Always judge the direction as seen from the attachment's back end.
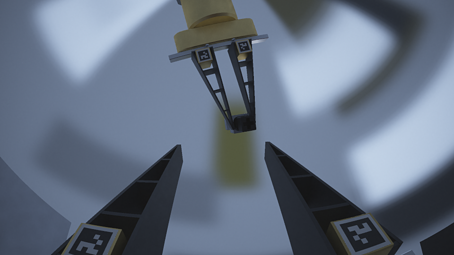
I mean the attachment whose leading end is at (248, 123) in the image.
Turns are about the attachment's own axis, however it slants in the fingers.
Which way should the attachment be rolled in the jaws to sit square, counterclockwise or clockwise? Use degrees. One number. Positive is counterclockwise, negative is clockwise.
-7
